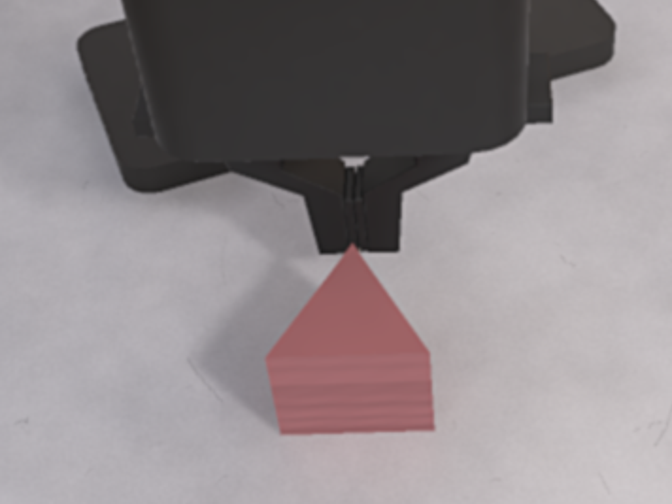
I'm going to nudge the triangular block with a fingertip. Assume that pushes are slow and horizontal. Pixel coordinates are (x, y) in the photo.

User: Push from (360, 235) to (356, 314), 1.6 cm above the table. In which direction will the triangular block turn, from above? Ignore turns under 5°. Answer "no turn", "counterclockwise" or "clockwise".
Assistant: no turn
